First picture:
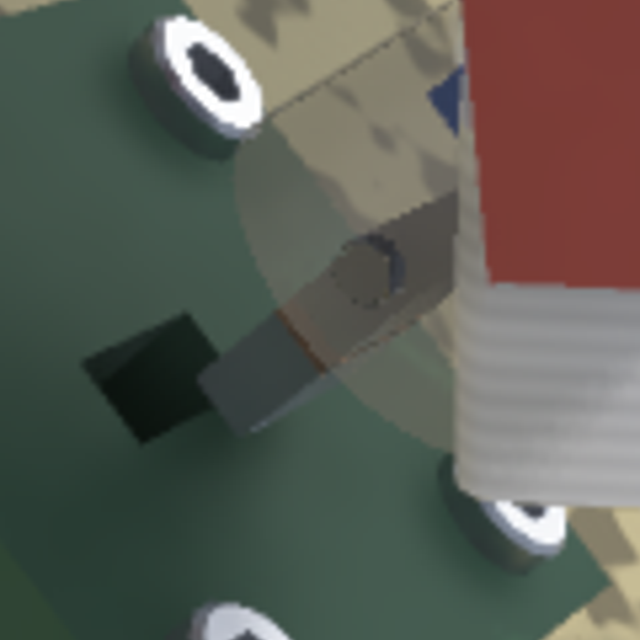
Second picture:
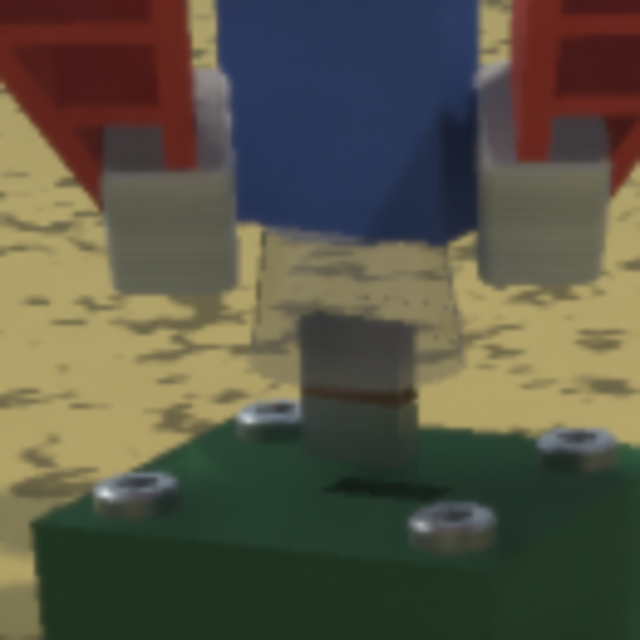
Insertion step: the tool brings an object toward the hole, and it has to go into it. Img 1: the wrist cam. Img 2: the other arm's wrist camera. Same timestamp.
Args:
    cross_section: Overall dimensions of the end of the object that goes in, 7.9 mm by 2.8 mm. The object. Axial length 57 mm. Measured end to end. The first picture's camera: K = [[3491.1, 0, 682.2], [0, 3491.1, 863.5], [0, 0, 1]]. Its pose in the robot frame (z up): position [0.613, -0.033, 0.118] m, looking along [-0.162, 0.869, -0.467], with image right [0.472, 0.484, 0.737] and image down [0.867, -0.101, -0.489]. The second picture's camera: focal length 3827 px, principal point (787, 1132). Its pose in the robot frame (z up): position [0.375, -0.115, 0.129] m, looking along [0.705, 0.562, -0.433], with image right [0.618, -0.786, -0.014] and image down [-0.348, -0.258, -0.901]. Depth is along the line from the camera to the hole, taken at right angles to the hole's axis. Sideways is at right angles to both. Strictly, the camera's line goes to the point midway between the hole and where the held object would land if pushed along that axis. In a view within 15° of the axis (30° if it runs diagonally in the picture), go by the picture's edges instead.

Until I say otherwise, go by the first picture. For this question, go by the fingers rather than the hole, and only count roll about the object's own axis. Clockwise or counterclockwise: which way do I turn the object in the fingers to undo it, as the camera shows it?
counterclockwise
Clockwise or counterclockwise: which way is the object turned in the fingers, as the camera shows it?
clockwise
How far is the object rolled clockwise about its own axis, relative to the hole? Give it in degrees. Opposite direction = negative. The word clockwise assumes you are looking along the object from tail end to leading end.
+0.4
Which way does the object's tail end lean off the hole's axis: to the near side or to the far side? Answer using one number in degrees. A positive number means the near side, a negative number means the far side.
+2.1
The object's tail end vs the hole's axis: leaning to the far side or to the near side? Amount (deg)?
near side, 2.1°
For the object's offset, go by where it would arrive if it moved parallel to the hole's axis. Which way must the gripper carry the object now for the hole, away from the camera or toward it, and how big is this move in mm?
Toward the camera, 3 mm.
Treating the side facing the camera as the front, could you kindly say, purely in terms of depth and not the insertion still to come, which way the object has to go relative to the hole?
Toward the front
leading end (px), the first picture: (264, 385)
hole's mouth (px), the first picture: (164, 376)
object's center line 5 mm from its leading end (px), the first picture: (352, 312)
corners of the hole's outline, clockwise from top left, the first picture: (78, 361), (187, 310), (246, 390), (140, 445)
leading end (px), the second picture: (360, 458)
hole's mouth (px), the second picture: (387, 489)
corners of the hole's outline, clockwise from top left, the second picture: (320, 491), (344, 477), (454, 488), (431, 502)
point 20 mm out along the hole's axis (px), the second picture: (370, 209)
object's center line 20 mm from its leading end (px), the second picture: (352, 180)
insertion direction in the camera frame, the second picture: [0.01, 0.90, 0.43]
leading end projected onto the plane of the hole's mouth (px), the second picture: (361, 477)
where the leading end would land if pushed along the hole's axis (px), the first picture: (238, 405)
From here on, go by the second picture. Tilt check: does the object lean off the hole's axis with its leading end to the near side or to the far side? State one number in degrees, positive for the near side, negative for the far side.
-1.0
